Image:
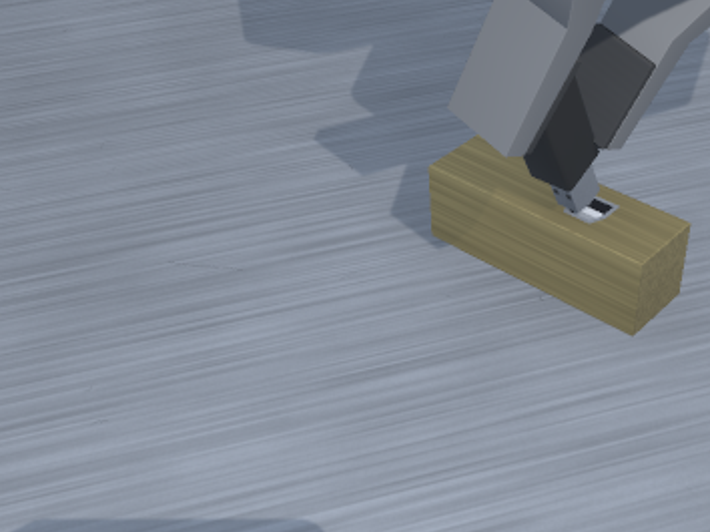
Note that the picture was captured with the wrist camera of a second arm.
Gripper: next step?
Swing the held object's back end 14 degrees right and 21 degrees away from the camera, pivoting on its tip. Move the held object 3 mm right and 2 mm toward the camera. Then guide it straight in.
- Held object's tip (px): (576, 196)
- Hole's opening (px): (588, 208)
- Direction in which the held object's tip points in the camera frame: [0.31, 0.40, 0.86]
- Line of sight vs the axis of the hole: 55 degrees
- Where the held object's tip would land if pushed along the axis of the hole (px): (576, 202)
